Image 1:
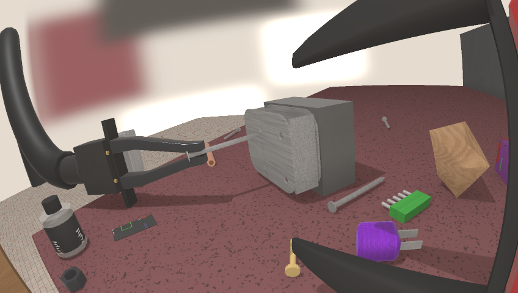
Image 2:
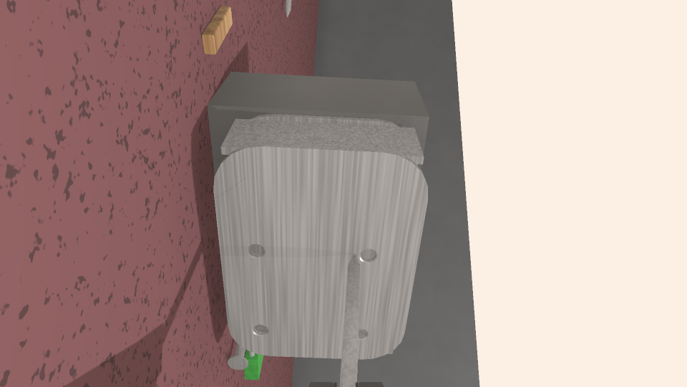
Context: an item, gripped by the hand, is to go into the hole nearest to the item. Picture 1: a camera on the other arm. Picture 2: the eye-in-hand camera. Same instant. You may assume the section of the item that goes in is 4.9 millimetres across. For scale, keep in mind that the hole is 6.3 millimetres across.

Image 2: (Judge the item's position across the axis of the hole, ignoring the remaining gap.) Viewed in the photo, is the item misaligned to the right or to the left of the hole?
Left
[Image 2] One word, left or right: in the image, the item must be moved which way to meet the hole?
right
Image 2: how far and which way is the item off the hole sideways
5.4 mm left
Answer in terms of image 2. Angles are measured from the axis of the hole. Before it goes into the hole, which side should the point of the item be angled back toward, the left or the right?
It should be angled back toward the left.
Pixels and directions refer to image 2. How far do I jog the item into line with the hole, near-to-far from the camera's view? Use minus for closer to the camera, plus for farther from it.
+1.5 mm
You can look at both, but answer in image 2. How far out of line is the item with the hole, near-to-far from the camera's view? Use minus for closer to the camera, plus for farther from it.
-1.5 mm
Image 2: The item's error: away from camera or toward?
Toward the camera.
